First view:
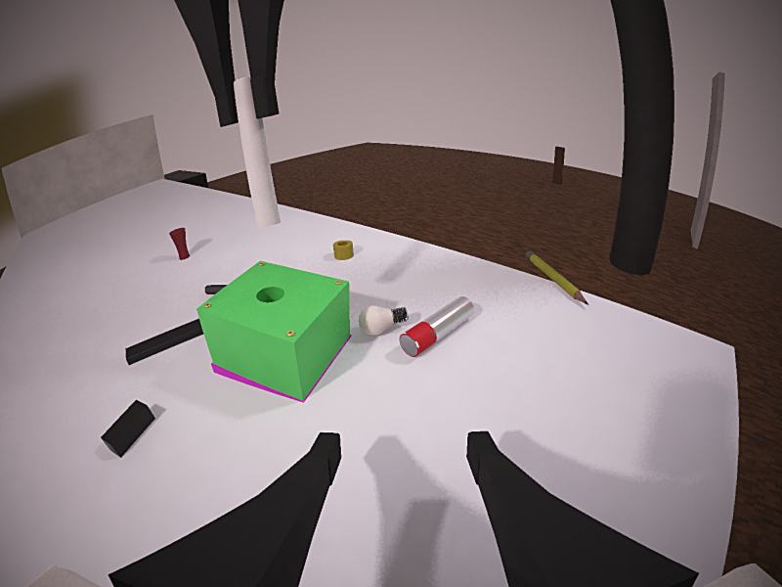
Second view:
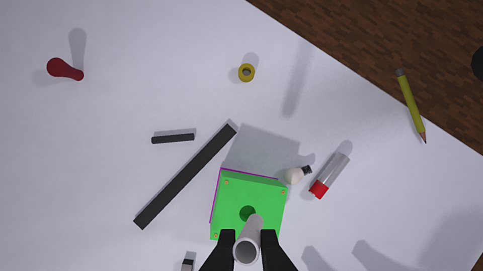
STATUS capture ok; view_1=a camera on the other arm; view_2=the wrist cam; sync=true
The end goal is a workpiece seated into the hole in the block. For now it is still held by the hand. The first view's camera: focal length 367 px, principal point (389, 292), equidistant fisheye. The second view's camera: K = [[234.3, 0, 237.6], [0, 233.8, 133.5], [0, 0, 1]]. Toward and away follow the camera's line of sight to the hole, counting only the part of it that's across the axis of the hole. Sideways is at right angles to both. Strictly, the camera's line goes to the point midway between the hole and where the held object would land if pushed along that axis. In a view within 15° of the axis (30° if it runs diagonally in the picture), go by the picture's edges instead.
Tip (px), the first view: (269, 225)
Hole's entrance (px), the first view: (270, 294)
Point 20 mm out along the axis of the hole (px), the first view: (266, 267)
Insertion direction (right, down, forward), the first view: [-0.05, 0.84, 0.53]
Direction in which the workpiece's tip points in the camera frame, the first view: [0.15, 0.94, 0.31]
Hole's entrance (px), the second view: (247, 213)
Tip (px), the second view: (255, 221)
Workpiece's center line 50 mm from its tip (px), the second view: (251, 234)
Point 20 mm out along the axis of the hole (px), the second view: (250, 220)
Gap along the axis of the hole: 45 mm
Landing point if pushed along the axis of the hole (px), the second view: (248, 206)
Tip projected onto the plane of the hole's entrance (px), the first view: (276, 287)
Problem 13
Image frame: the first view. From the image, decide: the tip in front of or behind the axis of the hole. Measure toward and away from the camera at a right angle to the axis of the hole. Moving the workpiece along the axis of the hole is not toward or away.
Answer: Behind
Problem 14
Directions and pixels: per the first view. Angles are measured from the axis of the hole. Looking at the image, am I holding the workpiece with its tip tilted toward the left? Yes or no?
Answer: No
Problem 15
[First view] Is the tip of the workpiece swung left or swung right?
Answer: It's swung right.
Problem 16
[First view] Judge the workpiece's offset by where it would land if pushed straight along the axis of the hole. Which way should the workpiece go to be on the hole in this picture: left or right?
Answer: left
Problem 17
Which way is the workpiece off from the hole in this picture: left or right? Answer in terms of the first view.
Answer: right
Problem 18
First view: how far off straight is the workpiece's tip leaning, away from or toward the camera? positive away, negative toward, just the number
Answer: -17°
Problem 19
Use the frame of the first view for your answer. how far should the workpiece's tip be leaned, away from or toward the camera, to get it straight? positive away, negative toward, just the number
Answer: +17°
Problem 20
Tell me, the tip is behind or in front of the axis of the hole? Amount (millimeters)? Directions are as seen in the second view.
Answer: In front, 8 mm
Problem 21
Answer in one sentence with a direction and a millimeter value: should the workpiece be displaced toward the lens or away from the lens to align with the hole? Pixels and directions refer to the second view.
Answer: It should be displaced 8 mm away from the lens.
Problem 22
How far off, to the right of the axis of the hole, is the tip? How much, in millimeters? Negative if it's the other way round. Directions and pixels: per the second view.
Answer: 4
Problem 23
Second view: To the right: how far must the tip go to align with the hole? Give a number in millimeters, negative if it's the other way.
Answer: -4
